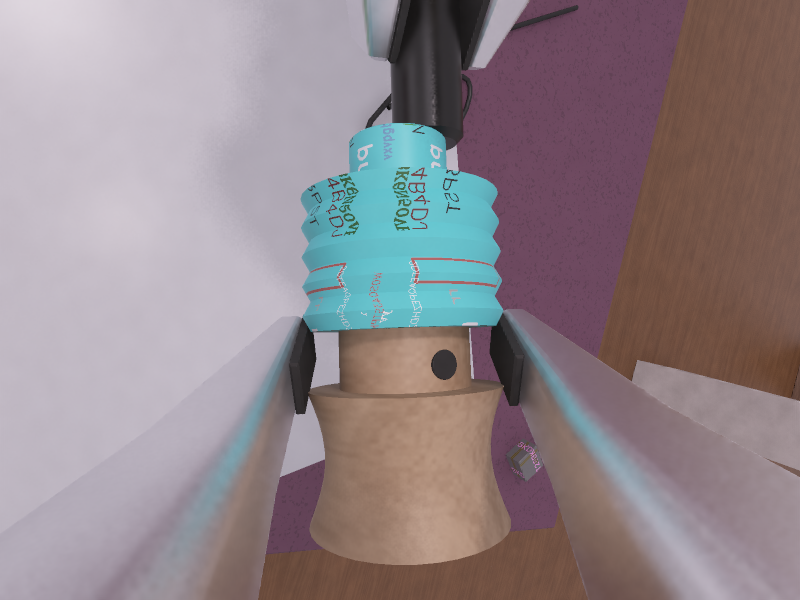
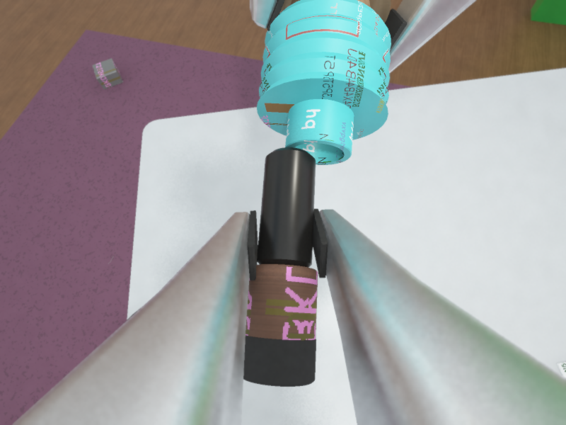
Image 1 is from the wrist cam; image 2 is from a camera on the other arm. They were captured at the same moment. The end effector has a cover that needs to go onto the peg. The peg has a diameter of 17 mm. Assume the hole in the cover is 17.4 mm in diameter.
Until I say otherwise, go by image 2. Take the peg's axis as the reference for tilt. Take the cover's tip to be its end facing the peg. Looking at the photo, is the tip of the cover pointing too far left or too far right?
It's pointing too far left.
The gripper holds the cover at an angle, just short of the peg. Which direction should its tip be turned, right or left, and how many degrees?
Right, 2 degrees
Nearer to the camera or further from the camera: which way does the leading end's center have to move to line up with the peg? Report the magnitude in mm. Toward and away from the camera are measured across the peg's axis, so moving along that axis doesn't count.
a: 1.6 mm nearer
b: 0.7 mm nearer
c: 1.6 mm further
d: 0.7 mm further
d
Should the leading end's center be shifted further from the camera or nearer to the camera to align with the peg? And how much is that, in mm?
0.7 mm further
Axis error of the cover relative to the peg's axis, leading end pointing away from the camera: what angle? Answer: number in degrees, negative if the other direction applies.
4
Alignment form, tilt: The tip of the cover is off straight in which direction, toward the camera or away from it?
The tip is off straight by 4° away from the camera.
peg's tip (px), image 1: (428, 145)
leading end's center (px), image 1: (397, 143)
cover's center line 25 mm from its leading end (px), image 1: (400, 251)
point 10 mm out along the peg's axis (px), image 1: (429, 186)
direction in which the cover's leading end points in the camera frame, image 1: [-0.03, -1.00, 0.08]
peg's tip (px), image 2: (290, 156)
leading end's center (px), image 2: (317, 153)
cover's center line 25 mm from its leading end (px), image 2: (323, 86)
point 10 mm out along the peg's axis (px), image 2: (292, 129)
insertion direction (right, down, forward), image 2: [-0.06, 0.96, -0.27]
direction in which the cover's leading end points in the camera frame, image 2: [-0.10, 0.98, -0.20]
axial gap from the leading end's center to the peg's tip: 1.1 mm
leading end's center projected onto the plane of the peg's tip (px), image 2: (317, 156)
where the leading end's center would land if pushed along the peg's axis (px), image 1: (397, 139)
